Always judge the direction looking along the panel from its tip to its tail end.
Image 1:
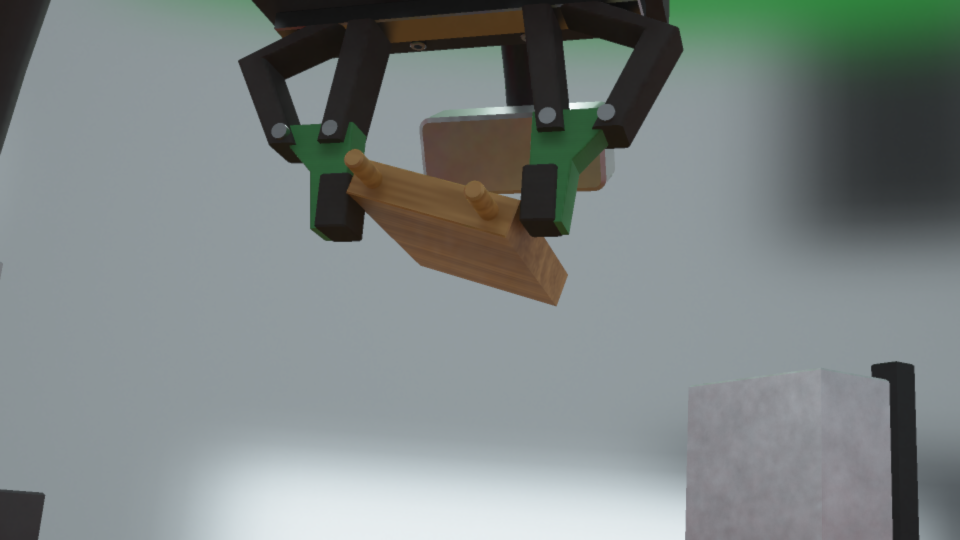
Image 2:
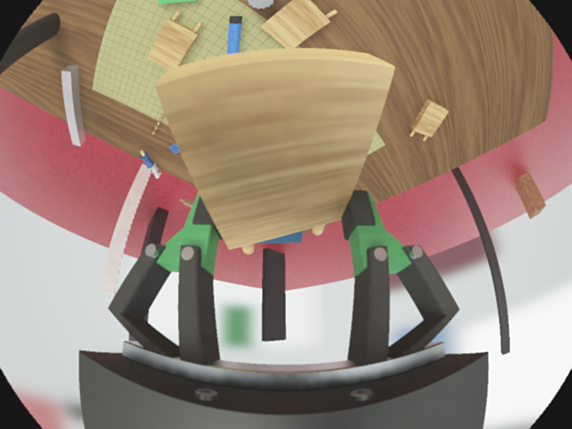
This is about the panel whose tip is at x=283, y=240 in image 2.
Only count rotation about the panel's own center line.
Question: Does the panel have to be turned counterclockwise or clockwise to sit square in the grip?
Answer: Counterclockwise
